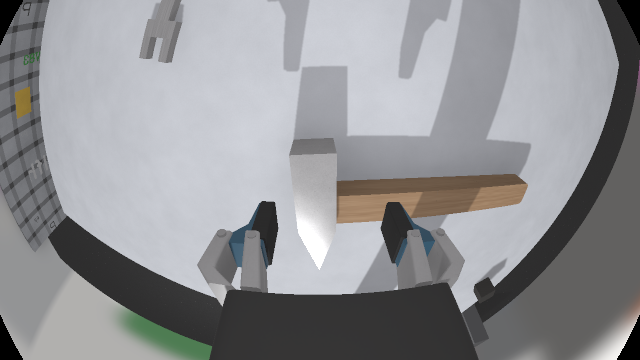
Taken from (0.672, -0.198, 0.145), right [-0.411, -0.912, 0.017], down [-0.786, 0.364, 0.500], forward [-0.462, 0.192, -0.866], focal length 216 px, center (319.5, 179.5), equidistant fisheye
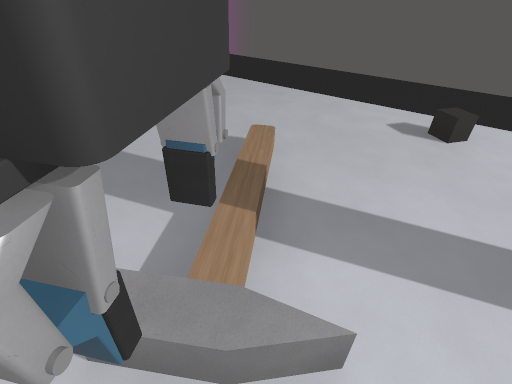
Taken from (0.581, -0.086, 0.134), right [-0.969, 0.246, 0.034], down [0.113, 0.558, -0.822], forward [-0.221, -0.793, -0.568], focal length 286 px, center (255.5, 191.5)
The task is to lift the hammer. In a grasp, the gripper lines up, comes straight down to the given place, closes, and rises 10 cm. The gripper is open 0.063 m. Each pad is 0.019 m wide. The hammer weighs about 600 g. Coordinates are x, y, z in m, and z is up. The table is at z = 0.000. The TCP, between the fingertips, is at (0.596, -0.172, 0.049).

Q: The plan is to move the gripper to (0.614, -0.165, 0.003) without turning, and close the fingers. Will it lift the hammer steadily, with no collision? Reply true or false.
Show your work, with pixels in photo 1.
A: Open fingertips: (266, 161) and (351, 162)
Their height above the table: 0.003 m
Way in: clear.
The fingers overlap it by 0.025 m from their tips.
Width at the pads: 0.029 m
Once gripped, the pads press on it head-on.
Weight: about 600 g
Center of mass: (333, 201), 0.031 m horizontally from the middle of where it's gripped
The pads can hold that.
Answer: true
